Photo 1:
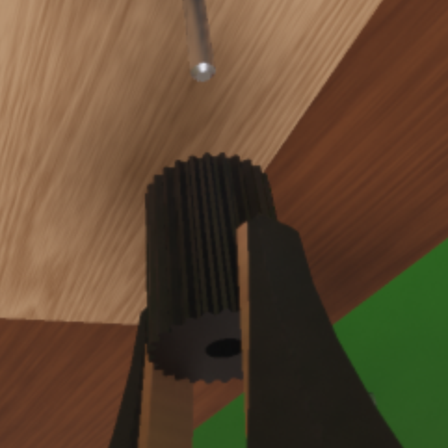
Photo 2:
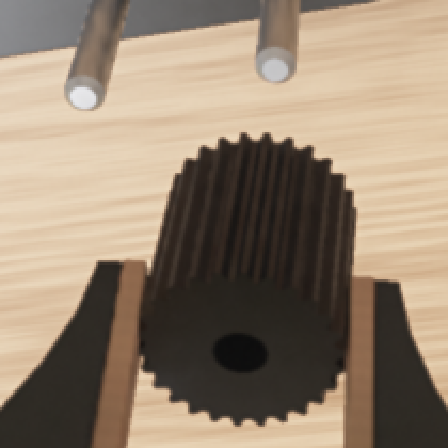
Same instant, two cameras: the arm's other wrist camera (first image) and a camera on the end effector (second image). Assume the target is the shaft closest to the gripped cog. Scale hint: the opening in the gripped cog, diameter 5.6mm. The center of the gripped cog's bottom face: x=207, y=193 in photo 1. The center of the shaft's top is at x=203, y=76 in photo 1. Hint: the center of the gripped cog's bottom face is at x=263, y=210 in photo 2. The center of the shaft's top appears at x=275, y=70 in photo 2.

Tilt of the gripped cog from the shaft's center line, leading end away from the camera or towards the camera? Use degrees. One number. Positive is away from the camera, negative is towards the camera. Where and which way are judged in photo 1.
3.2
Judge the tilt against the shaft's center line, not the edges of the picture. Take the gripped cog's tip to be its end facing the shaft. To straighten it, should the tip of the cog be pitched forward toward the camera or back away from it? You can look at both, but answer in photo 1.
The tip should be pitched forward toward the camera.
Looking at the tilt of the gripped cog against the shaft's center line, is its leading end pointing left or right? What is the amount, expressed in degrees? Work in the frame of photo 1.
0.0°
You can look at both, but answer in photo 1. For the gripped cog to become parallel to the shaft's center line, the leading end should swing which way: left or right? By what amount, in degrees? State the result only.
0.0°
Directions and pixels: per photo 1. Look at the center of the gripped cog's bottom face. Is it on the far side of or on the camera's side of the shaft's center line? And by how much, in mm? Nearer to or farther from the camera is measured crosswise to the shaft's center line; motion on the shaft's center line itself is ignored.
camera's side, 1.5 mm
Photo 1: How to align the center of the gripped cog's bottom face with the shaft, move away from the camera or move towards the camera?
away
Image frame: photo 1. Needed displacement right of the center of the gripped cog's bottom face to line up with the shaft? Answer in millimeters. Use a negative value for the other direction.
1.8
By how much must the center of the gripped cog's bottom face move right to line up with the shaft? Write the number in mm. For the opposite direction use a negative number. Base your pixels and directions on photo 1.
1.8
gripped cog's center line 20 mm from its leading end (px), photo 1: x=222, y=322
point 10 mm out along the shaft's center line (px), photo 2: x=271, y=113
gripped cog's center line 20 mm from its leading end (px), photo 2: x=243, y=331
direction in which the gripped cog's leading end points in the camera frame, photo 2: [0.04, -0.66, 0.75]
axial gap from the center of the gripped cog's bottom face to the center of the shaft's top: 26.3 mm
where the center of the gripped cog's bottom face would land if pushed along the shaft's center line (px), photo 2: x=273, y=86
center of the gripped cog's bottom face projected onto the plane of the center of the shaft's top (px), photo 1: x=194, y=72
